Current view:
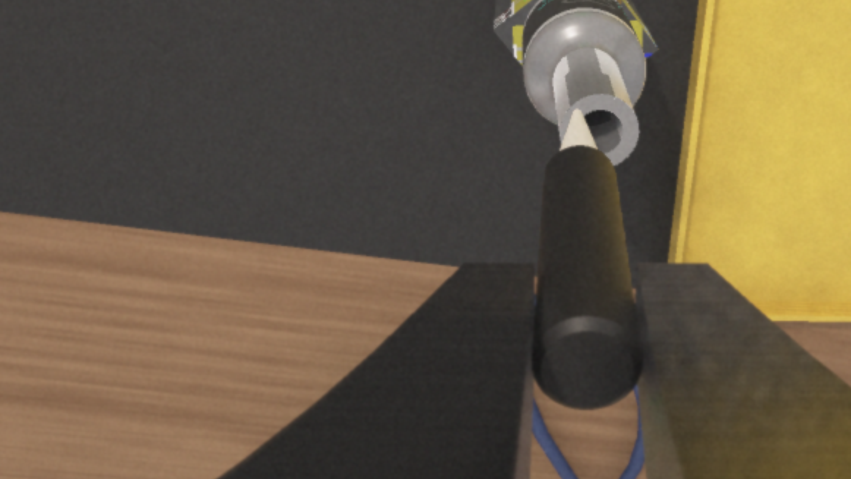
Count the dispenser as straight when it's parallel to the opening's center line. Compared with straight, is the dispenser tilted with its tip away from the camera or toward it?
It's tilted with its tip away from the camera.
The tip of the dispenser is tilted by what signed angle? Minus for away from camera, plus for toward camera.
-3°
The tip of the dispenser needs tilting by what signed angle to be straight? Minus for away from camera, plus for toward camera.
+3°
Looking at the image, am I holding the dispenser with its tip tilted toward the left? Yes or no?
No
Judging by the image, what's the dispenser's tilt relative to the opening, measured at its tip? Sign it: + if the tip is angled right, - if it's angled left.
2°
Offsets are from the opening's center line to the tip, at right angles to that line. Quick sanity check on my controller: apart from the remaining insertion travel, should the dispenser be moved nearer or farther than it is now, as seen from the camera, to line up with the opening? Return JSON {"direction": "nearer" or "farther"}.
{"direction": "farther"}
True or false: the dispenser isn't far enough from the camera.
True
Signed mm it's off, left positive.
3.4 mm
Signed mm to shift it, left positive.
-3.4 mm
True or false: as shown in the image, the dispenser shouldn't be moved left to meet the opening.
True
